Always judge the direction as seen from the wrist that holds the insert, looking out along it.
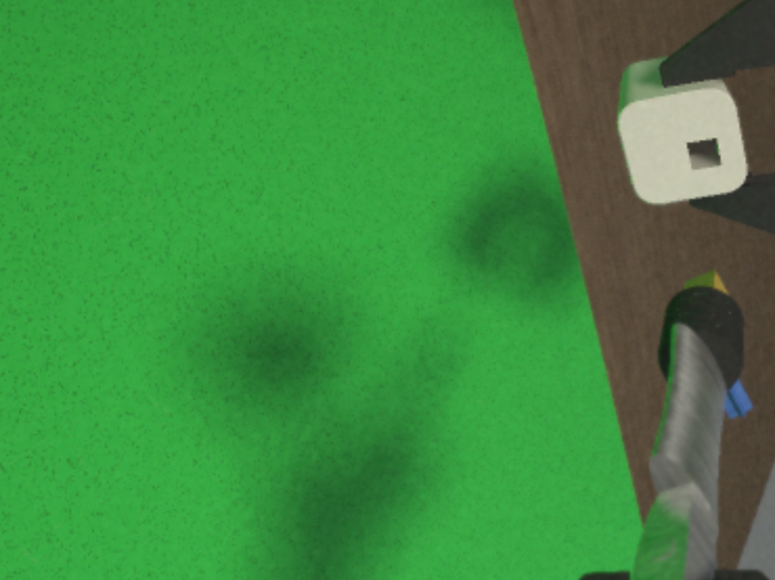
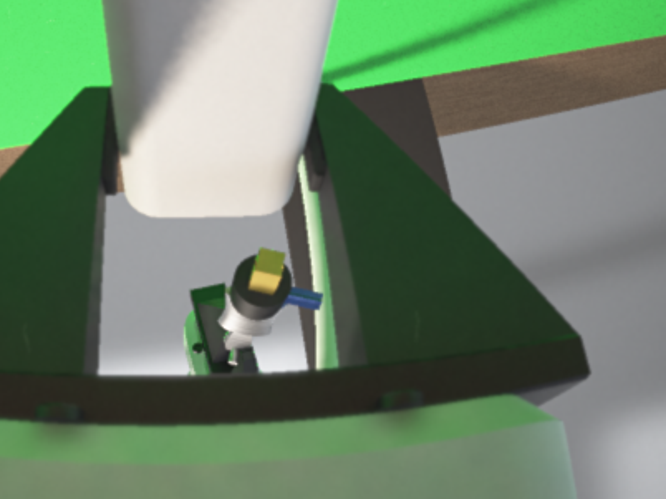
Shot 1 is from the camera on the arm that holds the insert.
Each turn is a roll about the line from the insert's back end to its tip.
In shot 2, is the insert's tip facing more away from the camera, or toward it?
Toward
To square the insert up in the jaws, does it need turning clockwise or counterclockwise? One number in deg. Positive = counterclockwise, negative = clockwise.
-28
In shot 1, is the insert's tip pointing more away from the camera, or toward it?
Away
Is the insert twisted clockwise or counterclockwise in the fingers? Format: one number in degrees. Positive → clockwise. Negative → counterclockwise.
-28
